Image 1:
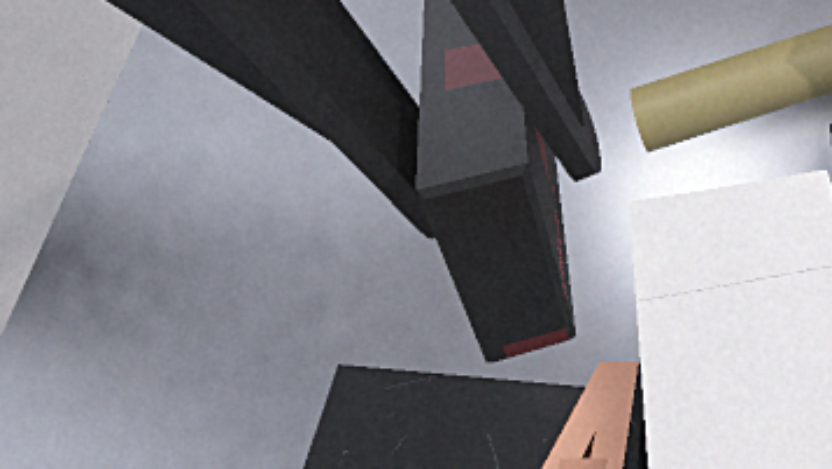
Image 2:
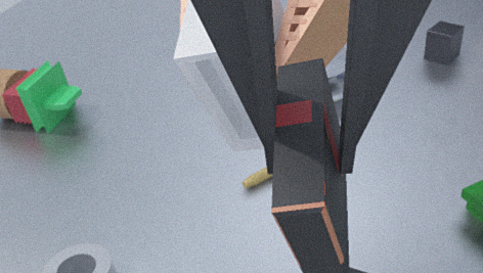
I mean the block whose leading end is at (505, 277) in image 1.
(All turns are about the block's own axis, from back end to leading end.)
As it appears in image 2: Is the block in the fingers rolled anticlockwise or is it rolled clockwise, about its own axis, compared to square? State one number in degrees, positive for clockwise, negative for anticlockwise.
-12
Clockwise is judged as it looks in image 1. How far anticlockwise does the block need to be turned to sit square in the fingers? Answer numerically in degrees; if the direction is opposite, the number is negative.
12
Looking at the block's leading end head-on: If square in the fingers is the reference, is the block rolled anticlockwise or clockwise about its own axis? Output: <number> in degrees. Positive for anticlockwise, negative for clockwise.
-12
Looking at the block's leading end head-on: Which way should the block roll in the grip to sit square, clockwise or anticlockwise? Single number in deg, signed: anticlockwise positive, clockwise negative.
12
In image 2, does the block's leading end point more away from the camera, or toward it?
Away
